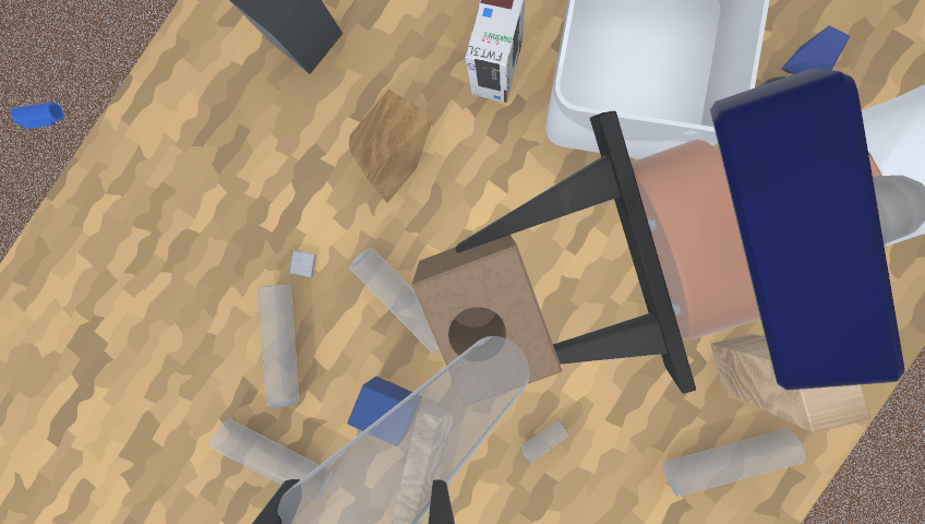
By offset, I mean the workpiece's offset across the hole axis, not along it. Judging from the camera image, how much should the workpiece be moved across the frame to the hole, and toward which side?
5.7 mm toward the left
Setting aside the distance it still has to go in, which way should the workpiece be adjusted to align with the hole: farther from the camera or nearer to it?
Nearer
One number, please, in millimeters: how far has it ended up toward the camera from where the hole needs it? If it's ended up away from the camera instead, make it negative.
-1.2 mm
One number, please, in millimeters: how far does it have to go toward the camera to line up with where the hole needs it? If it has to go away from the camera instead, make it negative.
+1.2 mm
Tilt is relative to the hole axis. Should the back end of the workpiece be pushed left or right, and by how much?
Right, 27°
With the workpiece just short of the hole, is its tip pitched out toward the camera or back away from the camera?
Back away from the camera
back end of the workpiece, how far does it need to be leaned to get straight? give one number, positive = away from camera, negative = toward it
+6°
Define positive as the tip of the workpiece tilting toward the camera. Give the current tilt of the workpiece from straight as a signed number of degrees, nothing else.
-6
